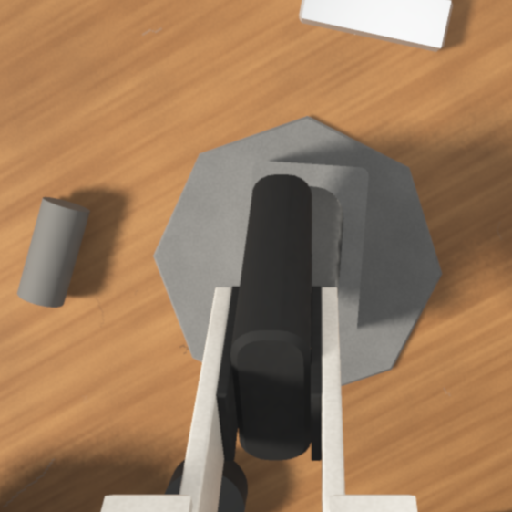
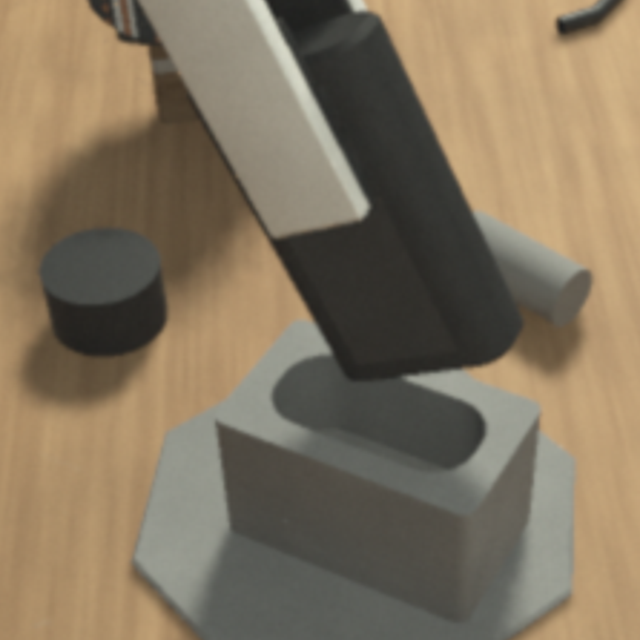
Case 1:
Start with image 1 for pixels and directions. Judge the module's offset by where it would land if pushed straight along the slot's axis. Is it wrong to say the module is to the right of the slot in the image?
Yes

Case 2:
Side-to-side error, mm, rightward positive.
-5.9 mm

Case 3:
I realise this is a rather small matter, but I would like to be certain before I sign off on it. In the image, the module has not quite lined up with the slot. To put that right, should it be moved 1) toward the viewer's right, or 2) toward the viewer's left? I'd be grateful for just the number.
1

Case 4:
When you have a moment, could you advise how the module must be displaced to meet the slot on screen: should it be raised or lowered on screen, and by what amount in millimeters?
Lowered, 9.1 mm

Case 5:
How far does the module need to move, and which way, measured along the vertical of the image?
9.1 mm toward the bottom

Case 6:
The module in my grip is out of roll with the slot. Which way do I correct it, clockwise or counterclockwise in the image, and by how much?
Clockwise, by 4°.

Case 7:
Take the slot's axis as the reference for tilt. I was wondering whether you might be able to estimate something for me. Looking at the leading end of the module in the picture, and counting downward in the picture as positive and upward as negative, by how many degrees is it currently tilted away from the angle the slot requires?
-28°
